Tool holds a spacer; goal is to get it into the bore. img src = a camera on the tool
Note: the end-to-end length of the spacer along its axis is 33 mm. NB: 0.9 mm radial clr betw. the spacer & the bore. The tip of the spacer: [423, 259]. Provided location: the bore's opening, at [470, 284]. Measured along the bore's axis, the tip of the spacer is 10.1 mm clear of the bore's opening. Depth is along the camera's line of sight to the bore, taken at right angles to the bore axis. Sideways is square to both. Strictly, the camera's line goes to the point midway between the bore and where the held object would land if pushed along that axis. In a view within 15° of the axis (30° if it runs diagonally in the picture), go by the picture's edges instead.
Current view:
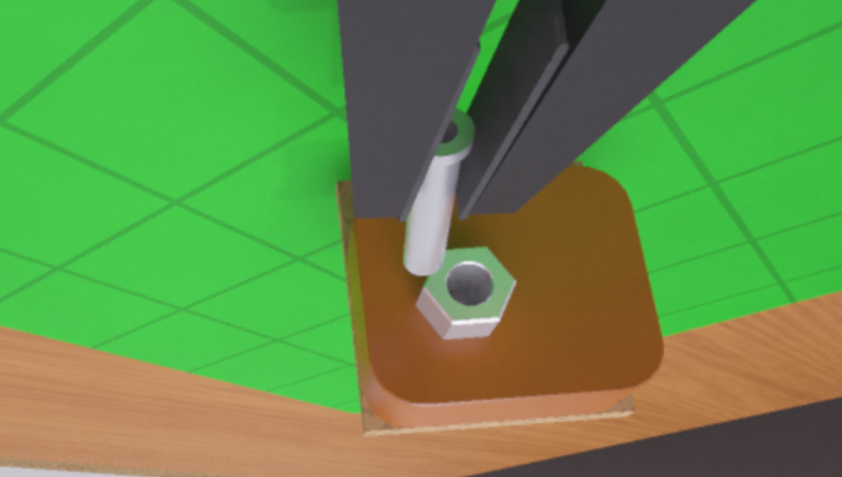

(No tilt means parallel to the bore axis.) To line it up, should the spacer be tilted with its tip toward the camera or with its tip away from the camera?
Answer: Tilt it 6° with its tip away from the camera.
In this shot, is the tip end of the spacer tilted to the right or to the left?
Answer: It's tilted to the right.
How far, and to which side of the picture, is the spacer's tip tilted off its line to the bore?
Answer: 8° to the right
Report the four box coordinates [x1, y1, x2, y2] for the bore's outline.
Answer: [446, 262, 493, 305]
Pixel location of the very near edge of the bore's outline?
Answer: [460, 303]
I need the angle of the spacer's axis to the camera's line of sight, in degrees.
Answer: 34 deg
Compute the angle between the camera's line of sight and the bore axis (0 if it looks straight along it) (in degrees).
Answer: 27 deg
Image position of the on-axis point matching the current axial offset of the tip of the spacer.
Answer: [482, 261]
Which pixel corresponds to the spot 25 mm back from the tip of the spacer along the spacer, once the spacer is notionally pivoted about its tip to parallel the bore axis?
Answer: [451, 187]
